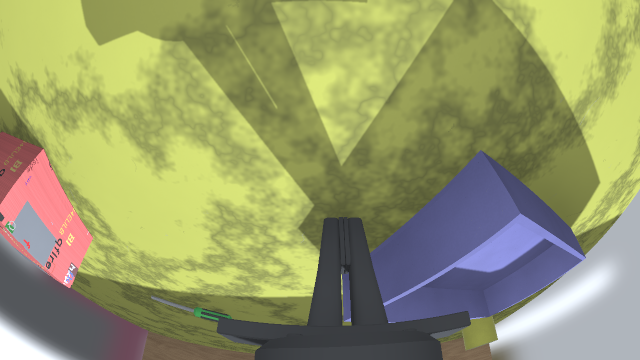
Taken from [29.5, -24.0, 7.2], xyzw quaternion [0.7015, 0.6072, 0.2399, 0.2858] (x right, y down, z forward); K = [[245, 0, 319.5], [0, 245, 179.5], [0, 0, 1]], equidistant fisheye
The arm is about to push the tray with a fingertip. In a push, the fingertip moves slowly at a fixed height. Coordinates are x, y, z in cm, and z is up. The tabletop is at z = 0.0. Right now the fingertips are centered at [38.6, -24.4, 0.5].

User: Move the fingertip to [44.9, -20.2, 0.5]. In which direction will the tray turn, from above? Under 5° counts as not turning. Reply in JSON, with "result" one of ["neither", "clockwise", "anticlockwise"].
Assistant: {"result": "anticlockwise"}
